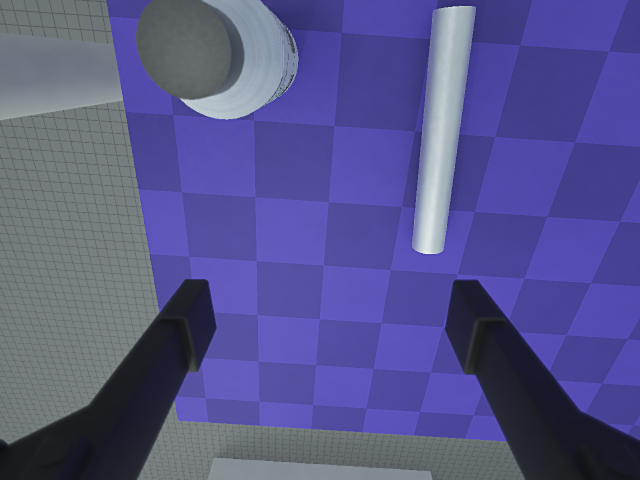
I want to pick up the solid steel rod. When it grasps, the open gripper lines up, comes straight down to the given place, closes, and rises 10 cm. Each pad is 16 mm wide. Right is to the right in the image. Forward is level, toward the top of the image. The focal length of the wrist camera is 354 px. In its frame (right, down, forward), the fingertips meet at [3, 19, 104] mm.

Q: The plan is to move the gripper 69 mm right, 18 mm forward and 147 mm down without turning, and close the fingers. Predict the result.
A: It's held firmly, and lifts cleanly.

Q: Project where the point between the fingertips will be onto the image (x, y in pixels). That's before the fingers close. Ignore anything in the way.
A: [437, 144]

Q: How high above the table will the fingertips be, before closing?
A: 7 mm

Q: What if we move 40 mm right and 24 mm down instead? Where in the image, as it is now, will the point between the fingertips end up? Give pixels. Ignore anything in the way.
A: [444, 265]

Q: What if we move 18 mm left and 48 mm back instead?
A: [277, 415]
